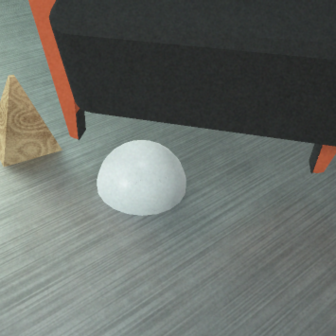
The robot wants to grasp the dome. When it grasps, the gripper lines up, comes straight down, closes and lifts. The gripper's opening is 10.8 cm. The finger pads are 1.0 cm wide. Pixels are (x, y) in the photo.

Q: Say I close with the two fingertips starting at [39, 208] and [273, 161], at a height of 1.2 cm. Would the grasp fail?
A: Yes
